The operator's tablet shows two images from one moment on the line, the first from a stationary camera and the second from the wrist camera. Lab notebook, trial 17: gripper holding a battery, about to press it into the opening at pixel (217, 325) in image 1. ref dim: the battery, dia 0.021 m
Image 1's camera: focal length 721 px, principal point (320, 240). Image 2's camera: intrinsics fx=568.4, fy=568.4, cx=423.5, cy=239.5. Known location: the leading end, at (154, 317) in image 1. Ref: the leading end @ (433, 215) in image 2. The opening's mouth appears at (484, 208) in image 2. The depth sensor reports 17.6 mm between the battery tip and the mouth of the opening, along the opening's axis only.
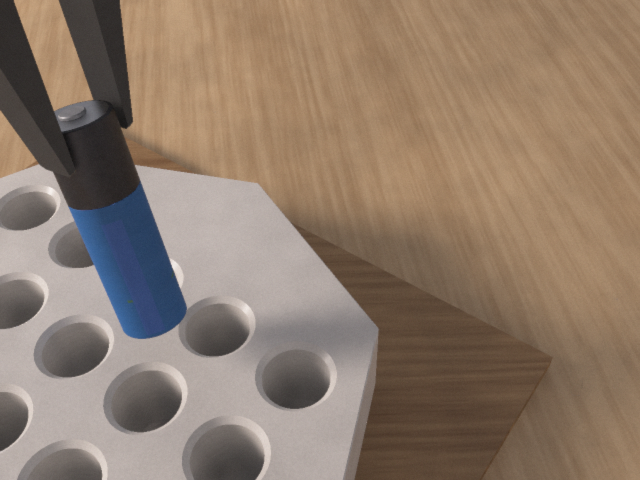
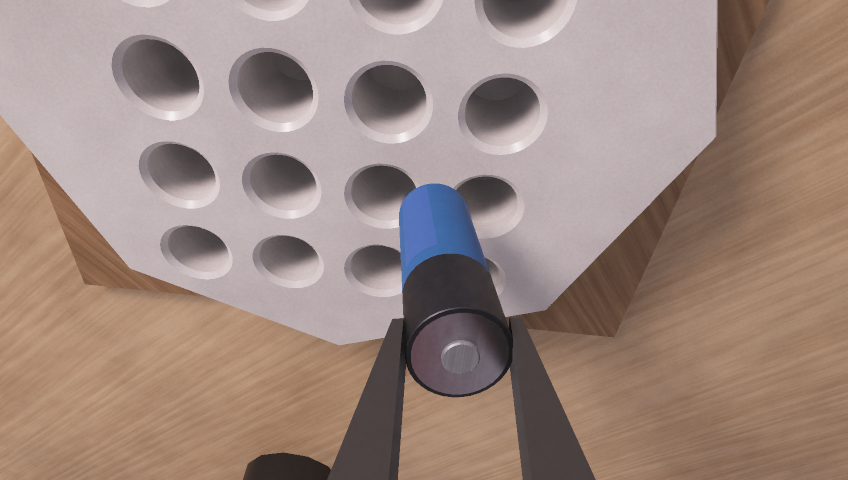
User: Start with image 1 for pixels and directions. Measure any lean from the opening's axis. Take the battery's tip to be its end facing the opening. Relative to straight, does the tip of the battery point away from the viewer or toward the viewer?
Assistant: toward
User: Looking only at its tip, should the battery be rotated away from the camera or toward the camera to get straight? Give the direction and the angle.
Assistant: Away from the camera, 15°
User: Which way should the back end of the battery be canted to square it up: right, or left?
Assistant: It should be canted right.
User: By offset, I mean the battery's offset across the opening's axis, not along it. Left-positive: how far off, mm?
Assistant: 19 mm
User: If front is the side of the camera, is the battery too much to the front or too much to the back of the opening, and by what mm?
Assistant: Too much to the front, 4 mm.
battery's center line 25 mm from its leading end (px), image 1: (129, 253)
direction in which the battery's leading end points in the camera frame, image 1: [0.18, 0.82, 0.55]
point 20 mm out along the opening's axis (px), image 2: (486, 246)
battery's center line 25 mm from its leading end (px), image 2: (440, 252)
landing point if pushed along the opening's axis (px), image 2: (435, 183)
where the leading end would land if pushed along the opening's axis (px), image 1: (164, 349)
